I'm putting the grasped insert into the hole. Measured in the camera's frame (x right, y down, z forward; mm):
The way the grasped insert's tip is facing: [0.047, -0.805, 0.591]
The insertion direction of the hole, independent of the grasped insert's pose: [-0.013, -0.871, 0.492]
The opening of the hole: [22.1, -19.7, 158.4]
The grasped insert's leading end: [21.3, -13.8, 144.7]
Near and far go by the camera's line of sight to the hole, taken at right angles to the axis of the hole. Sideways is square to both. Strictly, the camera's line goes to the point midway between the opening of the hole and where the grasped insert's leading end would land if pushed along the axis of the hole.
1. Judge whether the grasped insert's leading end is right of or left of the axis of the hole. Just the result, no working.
Right
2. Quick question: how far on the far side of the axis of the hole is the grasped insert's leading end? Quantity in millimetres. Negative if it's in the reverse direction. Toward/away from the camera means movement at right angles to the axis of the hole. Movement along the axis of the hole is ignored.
-9.0
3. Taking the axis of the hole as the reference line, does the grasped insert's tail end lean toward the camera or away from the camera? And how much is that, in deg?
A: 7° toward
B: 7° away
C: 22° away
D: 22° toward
A
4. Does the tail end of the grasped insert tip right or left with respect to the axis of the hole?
Left
